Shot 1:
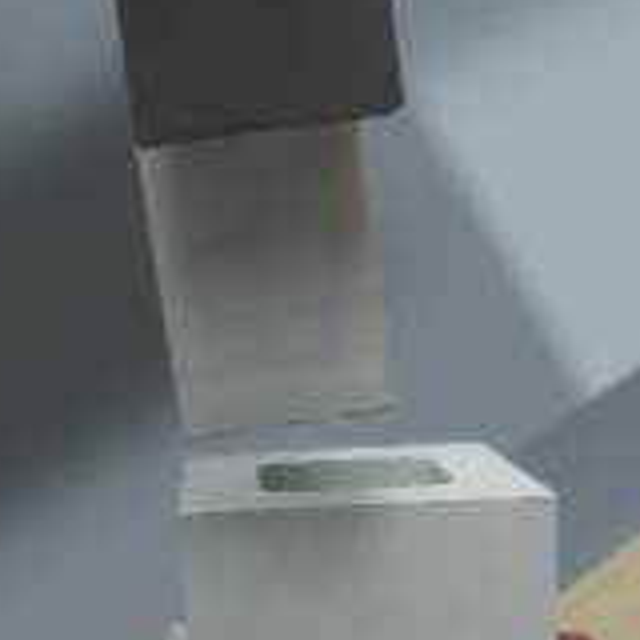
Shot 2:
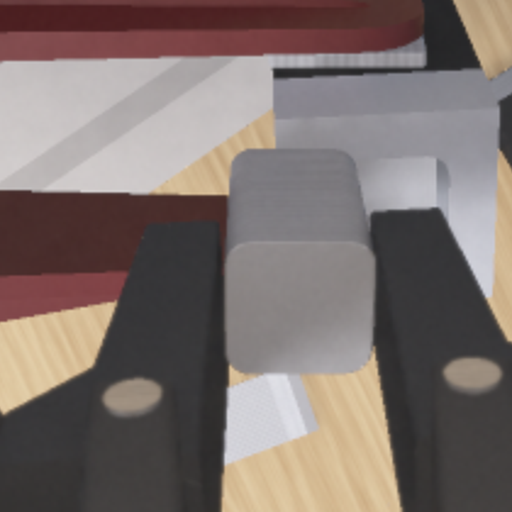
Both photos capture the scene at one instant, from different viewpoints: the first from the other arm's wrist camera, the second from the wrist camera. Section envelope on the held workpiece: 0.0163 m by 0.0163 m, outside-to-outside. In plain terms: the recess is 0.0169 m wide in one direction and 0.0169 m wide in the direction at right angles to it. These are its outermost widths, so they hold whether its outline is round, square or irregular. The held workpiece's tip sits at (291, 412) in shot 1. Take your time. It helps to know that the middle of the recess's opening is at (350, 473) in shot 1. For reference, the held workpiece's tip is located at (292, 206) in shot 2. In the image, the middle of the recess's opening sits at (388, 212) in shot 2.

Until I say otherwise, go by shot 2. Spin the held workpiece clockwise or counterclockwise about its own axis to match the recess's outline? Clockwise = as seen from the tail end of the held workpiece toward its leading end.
Counterclockwise

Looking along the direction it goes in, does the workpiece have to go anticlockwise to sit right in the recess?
Yes

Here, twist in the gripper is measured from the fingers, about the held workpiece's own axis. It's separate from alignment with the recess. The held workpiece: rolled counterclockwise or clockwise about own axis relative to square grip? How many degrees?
Clockwise, 4 degrees

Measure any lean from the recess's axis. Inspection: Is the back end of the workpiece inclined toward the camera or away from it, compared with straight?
The back end is inclined 6° toward the camera.

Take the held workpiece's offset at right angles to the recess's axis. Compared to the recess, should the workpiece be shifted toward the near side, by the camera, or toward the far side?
Toward the far side, 7.0 mm.

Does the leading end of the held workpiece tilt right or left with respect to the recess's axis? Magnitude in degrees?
Left, 1 degree

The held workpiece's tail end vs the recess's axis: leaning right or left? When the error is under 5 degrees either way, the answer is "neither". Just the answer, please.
neither
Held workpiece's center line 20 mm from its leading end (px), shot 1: (253, 163)
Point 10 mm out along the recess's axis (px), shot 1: (346, 363)
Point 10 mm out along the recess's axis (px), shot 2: (396, 249)
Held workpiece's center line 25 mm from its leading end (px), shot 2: (299, 294)
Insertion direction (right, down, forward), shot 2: [-0.08, -0.48, 0.87]
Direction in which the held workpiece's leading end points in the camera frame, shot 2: [-0.08, -0.38, 0.92]
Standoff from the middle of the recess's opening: 7.4 mm
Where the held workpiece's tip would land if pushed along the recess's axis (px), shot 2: (291, 180)
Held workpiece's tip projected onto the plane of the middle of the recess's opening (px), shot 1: (294, 503)

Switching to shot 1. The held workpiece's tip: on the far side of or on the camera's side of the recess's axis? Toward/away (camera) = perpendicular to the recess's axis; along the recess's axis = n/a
Camera's side
